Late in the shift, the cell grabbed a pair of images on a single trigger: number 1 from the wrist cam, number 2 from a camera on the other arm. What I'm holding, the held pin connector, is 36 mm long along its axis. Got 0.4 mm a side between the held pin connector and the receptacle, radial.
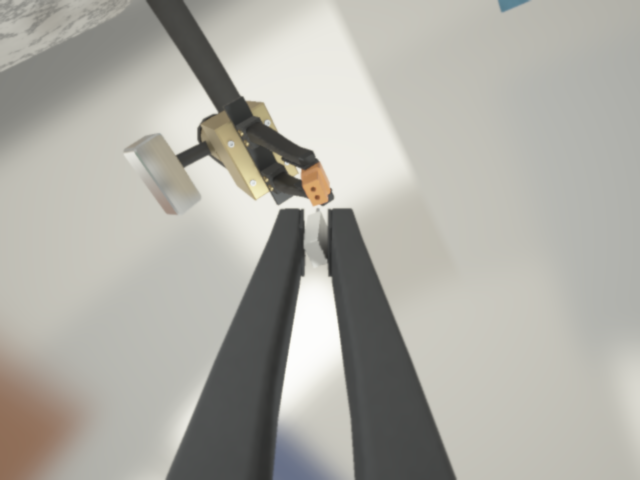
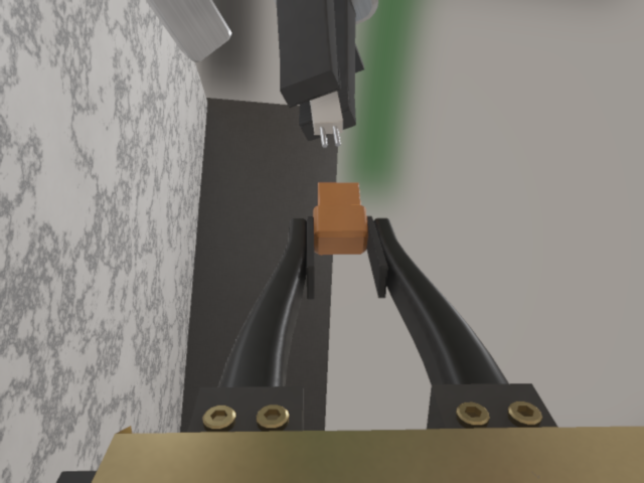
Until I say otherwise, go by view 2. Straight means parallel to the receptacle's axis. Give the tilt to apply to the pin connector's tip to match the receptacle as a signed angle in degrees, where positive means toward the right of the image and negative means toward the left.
-5°

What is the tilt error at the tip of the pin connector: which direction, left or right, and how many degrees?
Right, 5°

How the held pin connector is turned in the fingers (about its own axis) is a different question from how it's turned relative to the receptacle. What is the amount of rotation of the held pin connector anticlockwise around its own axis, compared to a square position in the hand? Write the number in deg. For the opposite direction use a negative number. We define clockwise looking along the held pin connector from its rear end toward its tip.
+21

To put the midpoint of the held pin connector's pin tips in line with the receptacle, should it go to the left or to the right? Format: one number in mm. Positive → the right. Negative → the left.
+1.6

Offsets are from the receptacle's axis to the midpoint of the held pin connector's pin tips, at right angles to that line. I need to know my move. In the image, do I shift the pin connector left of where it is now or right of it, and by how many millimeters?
Right of it, 1.6 mm

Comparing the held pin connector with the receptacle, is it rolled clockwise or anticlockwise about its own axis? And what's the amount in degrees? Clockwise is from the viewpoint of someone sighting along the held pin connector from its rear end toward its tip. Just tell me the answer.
2° clockwise

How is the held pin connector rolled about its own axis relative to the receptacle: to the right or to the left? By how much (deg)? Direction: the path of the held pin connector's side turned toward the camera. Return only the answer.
2° left

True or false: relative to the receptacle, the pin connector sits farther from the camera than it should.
True
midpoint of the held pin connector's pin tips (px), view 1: (320, 214)
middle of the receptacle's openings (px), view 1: (315, 193)
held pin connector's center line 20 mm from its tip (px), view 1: (317, 234)
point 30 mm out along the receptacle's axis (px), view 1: (314, 222)
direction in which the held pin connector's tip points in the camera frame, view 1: [0.05, -0.47, 0.88]
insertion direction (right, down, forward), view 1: [0.00, -0.53, 0.85]
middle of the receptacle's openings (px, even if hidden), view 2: (337, 190)
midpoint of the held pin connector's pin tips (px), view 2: (331, 145)
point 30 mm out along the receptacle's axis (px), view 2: (335, 133)
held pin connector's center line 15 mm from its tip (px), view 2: (327, 119)
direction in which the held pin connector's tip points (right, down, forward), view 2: [0.10, 0.79, -0.60]
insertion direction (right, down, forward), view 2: [0.02, 0.79, -0.62]
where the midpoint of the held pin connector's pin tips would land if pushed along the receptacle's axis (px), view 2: (333, 197)
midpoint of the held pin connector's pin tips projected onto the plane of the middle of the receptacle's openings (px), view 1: (320, 188)

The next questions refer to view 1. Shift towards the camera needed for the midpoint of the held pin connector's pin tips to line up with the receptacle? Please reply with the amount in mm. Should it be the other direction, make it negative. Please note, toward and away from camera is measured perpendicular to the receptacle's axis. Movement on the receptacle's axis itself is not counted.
-2.6

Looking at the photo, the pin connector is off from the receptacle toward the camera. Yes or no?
Yes

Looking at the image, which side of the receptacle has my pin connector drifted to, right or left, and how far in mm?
Right, 2.5 mm

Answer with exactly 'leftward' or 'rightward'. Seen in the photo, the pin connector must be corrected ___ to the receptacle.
leftward
